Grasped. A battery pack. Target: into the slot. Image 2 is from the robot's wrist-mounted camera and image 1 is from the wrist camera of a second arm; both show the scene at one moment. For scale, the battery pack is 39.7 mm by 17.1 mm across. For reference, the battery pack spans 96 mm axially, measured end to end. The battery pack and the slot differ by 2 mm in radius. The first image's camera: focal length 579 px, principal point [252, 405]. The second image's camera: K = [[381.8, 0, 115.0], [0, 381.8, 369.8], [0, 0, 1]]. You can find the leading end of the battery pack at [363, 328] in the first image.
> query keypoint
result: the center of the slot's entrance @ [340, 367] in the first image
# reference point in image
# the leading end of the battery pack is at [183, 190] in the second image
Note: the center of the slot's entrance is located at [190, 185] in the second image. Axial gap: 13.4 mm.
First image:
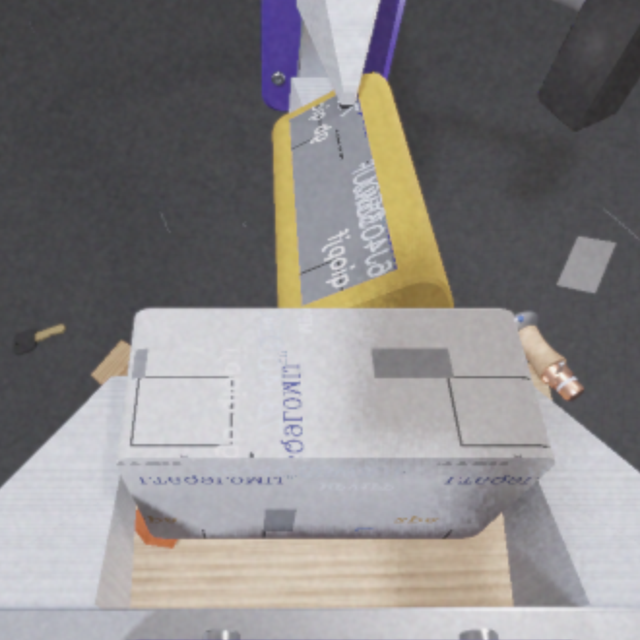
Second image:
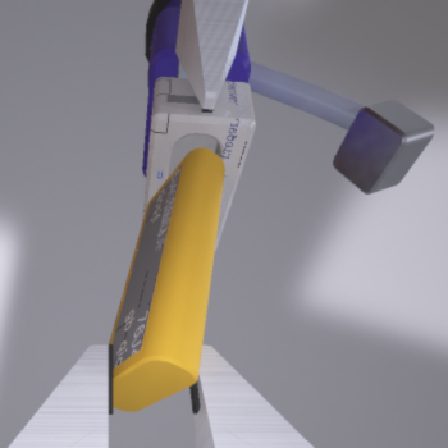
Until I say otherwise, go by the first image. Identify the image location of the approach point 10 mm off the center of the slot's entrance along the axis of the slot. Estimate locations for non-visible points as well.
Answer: [337, 329]
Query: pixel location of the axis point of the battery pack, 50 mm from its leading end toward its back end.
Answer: [343, 200]
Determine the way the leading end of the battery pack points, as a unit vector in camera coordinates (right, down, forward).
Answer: [0.00, 0.80, -0.60]
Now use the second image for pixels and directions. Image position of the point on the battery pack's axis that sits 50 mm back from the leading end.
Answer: [165, 277]
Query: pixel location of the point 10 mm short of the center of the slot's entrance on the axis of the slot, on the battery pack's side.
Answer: [190, 200]
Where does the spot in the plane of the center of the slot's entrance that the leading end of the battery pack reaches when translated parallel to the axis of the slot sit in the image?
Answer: [183, 171]
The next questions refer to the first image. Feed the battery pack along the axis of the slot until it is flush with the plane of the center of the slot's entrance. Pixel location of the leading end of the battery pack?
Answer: [369, 378]
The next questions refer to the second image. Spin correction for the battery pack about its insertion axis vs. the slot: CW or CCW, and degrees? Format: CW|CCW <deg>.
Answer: CCW 28
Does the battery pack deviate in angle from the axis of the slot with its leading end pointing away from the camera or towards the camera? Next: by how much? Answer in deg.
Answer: Away, 2°
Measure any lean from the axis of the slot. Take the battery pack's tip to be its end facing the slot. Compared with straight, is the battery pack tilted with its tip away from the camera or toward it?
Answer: It's tilted with its tip away from the camera.
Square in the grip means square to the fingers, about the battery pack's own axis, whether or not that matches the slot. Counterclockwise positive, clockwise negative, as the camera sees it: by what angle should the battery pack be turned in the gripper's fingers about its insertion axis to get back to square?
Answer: 29°
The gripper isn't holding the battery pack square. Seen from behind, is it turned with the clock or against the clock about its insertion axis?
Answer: It's turned with the clock.
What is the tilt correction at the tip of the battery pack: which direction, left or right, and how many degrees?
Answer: Left, 7°
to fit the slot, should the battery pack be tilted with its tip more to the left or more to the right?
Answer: left
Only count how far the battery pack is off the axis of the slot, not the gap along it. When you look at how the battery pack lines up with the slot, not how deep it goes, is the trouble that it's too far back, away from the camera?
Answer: No
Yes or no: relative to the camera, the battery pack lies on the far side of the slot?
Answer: No
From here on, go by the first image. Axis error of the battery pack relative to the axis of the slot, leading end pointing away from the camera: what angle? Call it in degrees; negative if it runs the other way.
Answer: -7
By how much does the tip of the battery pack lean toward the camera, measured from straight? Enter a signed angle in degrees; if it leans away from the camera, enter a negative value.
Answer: 7°
